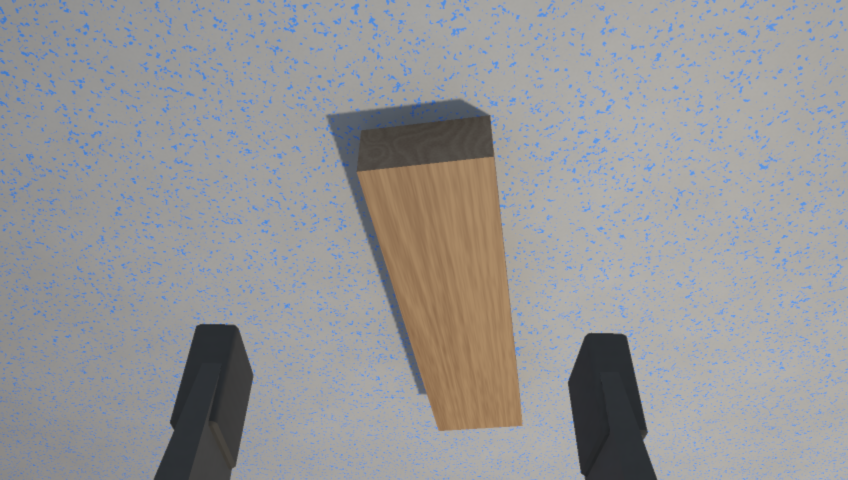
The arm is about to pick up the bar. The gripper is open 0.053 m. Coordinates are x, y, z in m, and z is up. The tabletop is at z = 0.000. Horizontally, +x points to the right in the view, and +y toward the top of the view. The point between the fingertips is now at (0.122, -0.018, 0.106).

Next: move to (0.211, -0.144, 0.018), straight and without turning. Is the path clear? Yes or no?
Yes

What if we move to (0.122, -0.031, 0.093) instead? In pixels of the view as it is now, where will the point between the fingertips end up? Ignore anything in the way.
(414, 327)

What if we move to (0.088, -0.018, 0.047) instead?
(263, 118)

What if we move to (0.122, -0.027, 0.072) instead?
(415, 233)

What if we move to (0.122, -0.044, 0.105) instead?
(413, 418)

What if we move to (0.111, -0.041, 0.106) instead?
(357, 417)
